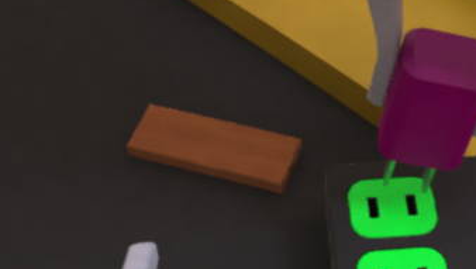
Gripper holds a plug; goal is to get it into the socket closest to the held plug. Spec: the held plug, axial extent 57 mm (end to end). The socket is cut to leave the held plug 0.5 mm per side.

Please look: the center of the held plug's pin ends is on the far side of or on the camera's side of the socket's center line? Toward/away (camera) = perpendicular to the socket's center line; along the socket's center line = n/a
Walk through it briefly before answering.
Lower end at (404, 182), socket at (392, 206)
Gap along the axis ≈ 7.8 mm
Pushed straight in, it lands at (403, 196)
Its miss has a component of 11.3 px away from the camera
Scale that way ≈ 2.53 px/mm
Offset = 11.3 / 2.53 = 4.5 mm
Answer: Far side
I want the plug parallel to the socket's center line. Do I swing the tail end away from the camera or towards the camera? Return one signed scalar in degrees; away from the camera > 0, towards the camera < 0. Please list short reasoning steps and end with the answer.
If it were straight, the plug would be seen about 35° from end-on
It's seen about 41° from end-on
Its tail end leans 41 - 35 = 6° away from the camera, so its lower end points towards the camera
Answer: -6
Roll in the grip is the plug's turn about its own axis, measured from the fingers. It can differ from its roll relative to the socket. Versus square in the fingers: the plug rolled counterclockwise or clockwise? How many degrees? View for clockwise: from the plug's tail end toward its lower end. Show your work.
Across its lower end, its midline runs from (383, 179) to (426, 186)
Square in the fingers, that would run from (384, 176) to (425, 189)
So it's rolled about 10° counterclockwise
Answer: 10° counterclockwise
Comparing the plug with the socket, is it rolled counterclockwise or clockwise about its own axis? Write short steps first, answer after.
Across its lower end, its midline runs from (383, 179) to (426, 186)
Matched to the socket, that would run from (383, 182) to (426, 183)
So it's rolled about 11° clockwise
Answer: Clockwise
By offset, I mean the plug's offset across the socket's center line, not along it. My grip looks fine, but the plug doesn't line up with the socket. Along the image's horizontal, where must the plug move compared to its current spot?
To the left of it.
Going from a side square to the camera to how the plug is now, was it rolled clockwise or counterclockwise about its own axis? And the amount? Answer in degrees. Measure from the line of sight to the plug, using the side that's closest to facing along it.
12° counterclockwise
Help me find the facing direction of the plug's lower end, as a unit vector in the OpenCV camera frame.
[-0.16, 0.53, 0.83]
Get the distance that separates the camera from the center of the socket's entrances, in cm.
25.9 cm
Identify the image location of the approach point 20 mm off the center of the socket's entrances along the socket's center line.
(396, 170)
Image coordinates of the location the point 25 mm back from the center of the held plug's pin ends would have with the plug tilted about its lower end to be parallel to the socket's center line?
(411, 135)
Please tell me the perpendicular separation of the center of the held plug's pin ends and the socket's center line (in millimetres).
5.4
